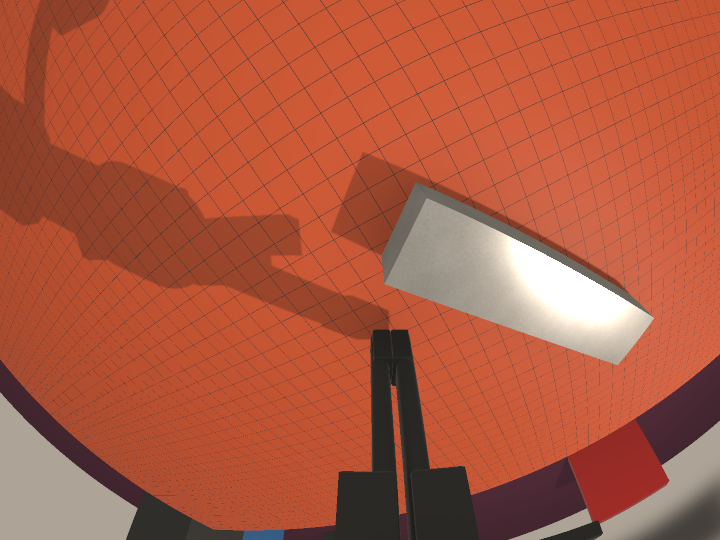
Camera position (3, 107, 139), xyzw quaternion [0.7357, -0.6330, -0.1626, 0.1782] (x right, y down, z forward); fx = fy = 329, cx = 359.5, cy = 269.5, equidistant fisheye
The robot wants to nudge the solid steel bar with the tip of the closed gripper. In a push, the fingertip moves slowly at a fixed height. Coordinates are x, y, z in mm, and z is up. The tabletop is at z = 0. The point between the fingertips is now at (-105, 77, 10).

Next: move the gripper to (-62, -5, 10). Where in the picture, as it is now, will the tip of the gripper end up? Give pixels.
(556, 292)

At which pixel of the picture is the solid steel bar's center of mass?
(545, 291)

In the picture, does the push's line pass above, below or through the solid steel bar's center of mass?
Through it

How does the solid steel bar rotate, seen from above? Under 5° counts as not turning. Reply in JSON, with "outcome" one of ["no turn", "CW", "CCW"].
{"outcome": "no turn"}
